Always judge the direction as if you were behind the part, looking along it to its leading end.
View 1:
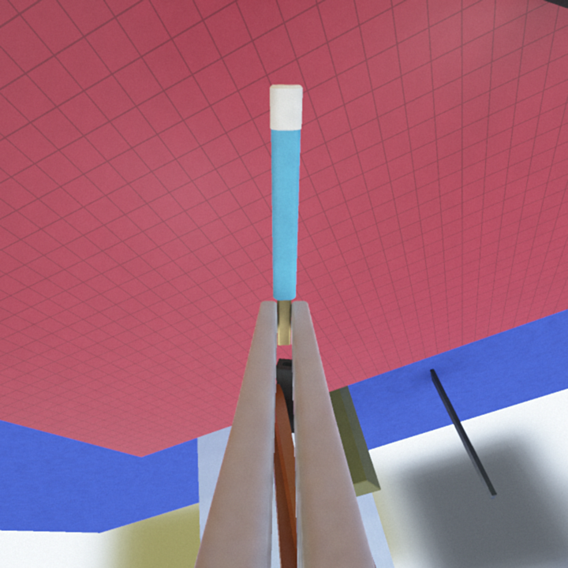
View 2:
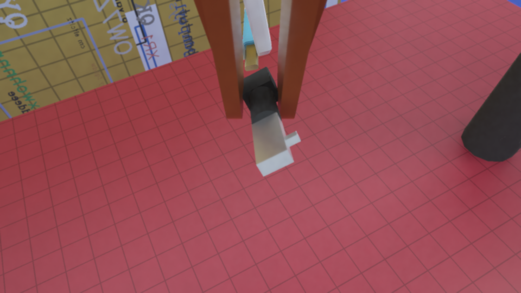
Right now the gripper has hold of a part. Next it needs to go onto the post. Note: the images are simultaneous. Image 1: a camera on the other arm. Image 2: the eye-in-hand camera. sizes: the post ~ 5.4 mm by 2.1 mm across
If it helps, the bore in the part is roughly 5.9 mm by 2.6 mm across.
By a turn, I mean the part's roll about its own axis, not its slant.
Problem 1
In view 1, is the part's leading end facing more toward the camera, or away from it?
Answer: toward
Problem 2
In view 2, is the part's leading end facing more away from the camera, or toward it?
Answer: away
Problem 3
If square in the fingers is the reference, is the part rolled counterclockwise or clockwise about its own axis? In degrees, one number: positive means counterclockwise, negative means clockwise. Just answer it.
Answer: 27.4
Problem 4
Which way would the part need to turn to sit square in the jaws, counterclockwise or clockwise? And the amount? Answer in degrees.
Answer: 27.4° clockwise
